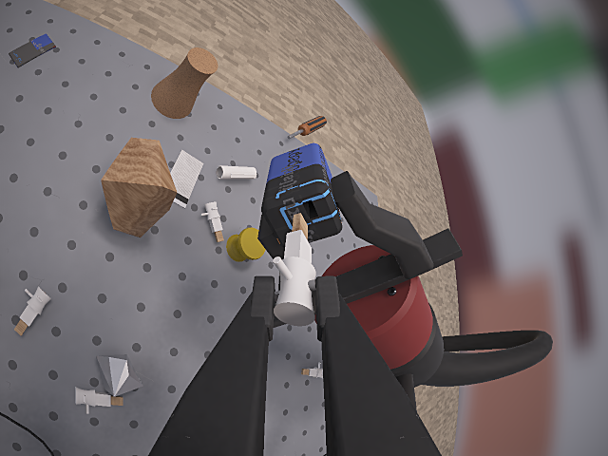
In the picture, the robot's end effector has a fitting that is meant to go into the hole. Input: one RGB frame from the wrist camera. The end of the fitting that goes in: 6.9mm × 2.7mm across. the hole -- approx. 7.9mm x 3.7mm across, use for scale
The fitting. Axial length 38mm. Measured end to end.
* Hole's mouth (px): (310, 209)
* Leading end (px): (300, 220)
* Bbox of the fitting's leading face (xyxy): [293, 212, 308, 227]
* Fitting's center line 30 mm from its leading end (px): (296, 291)
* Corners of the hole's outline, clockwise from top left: (302, 202), (311, 199), (318, 216), (309, 219)
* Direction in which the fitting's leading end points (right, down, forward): [0.05, -0.68, 0.73]
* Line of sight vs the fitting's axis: 42.5°
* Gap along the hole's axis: 7 mm
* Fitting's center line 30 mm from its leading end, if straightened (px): (301, 284)
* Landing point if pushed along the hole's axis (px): (300, 209)

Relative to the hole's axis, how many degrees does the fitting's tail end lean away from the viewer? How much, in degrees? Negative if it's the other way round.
+6.3

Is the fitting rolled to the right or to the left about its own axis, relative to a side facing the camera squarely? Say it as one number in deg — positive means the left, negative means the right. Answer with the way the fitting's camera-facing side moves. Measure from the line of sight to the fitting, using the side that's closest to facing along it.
+25.0

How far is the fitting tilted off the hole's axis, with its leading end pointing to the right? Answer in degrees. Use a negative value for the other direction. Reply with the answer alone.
+3.1

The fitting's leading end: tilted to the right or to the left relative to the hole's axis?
Right

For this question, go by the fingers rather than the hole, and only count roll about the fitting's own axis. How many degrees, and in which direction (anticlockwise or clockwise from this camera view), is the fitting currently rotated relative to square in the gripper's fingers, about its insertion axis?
23.2°, anticlockwise

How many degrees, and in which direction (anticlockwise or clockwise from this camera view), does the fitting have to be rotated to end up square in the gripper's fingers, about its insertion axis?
23.2°, clockwise
